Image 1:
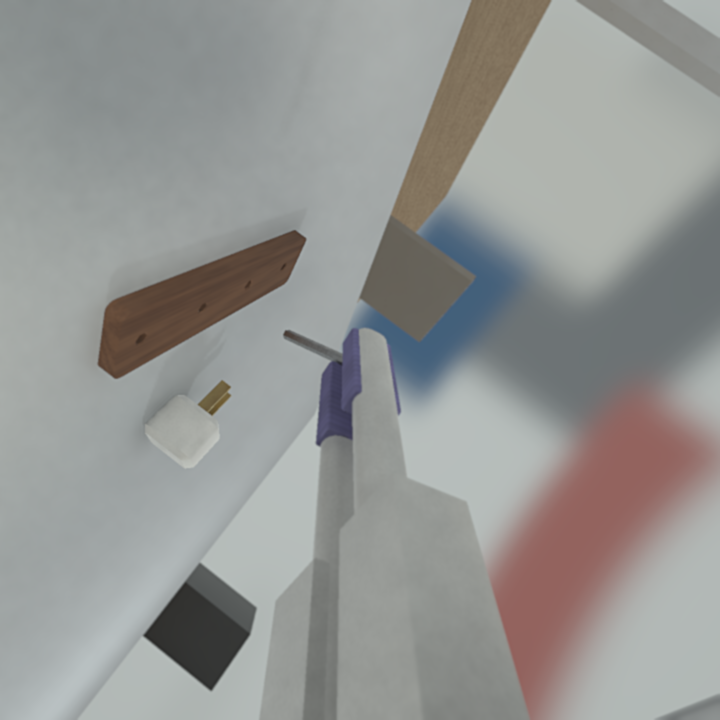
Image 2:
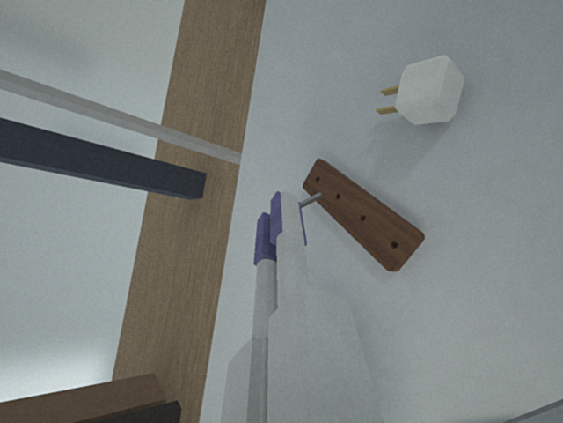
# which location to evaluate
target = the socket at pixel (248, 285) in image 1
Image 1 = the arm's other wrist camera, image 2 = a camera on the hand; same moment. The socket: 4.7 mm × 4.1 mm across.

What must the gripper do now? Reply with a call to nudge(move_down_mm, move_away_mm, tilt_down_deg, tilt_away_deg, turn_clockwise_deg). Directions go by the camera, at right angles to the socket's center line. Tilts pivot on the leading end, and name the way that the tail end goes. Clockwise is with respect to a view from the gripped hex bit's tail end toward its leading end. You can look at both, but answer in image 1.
nudge(-7.1, 8.0, 10, 30, -9)
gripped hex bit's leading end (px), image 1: (286, 334)
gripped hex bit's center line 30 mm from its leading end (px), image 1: (340, 358)
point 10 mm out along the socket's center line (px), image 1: (266, 298)
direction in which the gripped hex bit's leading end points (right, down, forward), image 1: [-0.77, -0.34, 0.53]
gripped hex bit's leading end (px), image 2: (320, 195)
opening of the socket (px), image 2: (337, 196)
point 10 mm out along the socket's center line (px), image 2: (328, 193)
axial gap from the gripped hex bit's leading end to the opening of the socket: 28.1 mm
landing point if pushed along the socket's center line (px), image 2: (346, 203)
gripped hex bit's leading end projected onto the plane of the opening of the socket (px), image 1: (232, 294)
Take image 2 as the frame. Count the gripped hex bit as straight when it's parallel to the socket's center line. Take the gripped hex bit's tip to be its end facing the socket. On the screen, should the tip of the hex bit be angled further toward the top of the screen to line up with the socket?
No
